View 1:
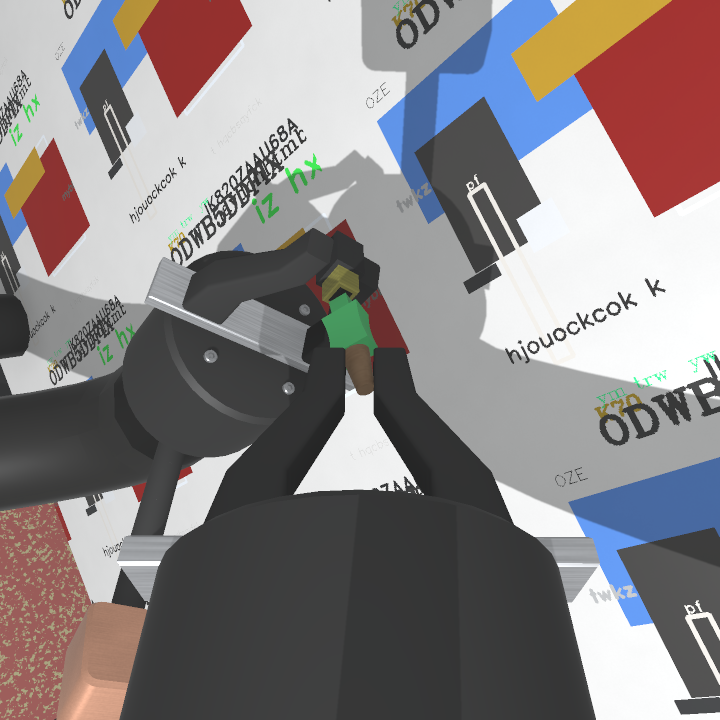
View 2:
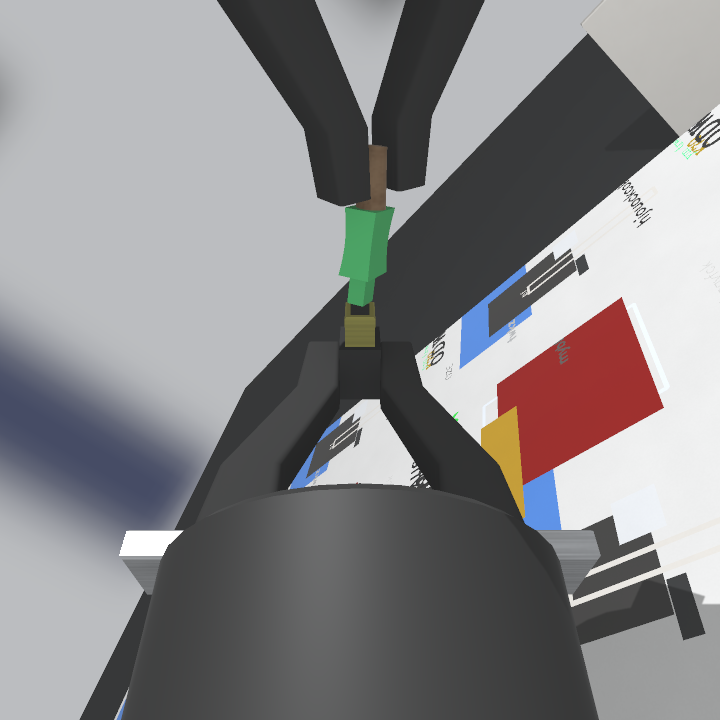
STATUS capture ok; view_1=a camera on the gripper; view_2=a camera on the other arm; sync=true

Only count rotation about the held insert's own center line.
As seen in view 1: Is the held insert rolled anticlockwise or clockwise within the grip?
Anticlockwise
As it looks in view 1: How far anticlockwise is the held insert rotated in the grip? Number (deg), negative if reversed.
29.6
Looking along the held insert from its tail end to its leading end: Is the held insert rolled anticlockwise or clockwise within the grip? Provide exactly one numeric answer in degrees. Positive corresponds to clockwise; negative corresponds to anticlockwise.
-29.6
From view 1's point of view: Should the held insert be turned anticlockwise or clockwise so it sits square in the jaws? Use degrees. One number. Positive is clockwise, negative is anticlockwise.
29.6
